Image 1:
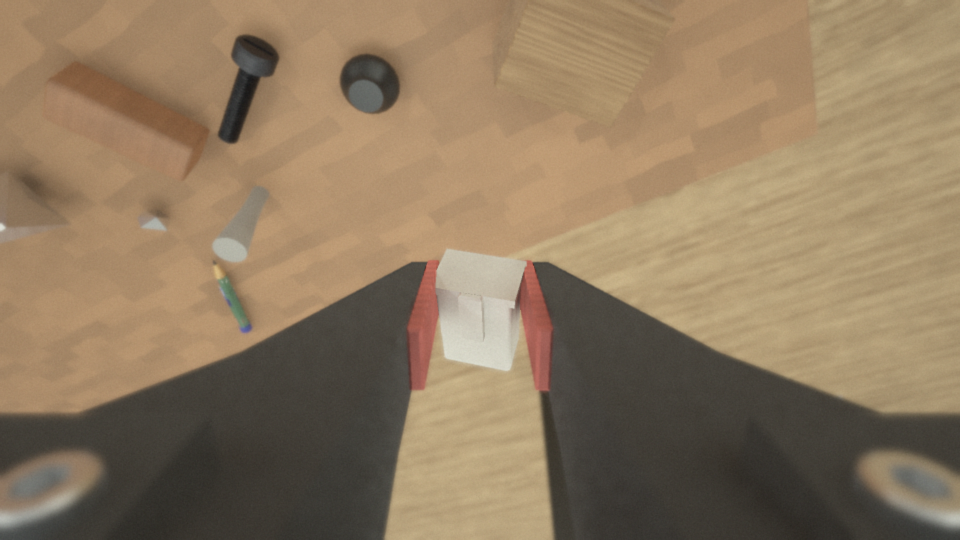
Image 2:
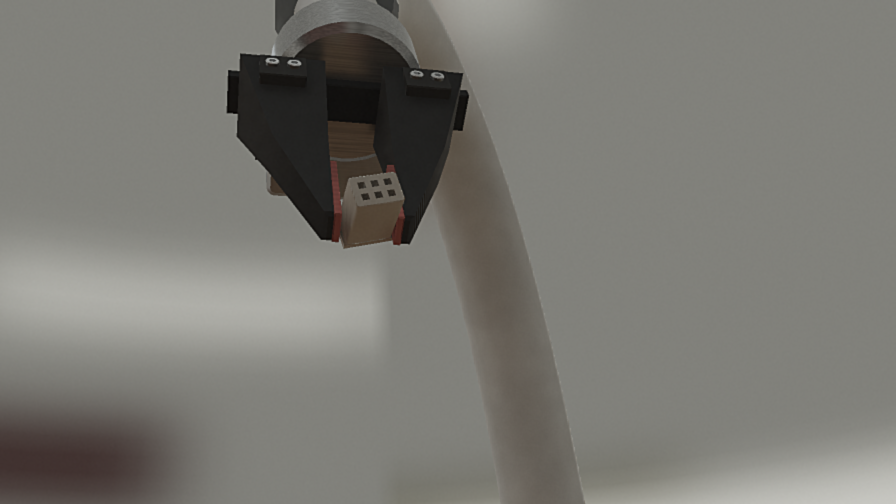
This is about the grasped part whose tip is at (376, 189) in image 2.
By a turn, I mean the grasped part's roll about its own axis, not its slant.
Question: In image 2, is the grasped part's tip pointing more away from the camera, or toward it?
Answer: toward
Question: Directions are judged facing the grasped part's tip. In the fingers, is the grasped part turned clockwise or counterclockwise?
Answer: counterclockwise
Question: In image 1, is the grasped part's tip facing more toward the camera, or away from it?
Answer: away
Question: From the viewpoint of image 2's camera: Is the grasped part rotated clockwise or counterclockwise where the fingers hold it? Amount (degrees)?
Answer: counterclockwise, 15°
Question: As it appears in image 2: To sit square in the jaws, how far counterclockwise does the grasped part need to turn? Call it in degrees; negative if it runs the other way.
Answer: -15
